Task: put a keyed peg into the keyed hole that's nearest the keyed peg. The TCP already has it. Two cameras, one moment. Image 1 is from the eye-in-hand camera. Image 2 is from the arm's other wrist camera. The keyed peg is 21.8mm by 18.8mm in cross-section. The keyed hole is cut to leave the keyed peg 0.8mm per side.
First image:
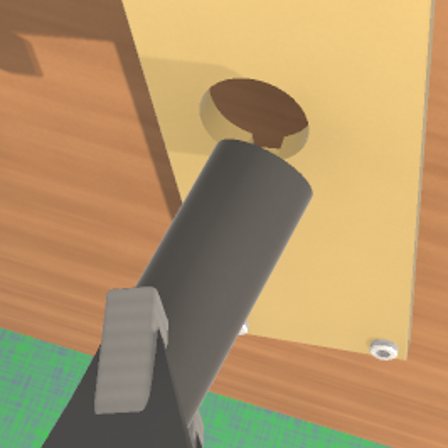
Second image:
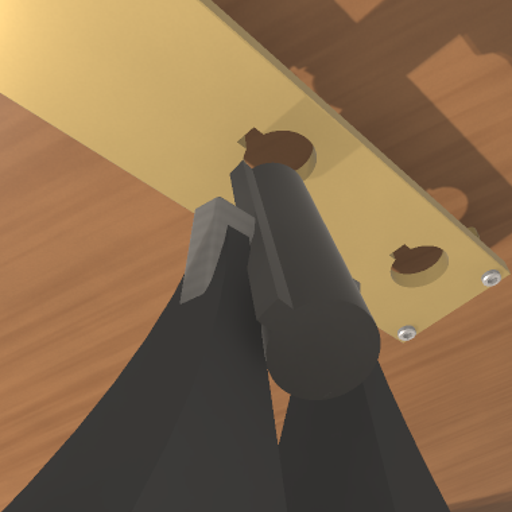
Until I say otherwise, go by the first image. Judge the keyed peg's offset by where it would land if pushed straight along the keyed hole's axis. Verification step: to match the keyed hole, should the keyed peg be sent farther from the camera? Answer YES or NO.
YES

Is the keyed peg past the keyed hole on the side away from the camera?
No

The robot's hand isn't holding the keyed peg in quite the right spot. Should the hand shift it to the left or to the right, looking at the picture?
It should shift it to the left.

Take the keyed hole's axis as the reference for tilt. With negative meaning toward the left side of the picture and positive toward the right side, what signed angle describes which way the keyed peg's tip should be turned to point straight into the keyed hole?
-10°

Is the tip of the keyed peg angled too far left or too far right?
Too far right

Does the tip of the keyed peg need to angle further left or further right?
Further left

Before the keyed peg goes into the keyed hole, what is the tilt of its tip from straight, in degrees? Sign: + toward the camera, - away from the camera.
+18°

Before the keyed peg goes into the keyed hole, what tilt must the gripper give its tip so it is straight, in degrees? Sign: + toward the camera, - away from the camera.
-18°
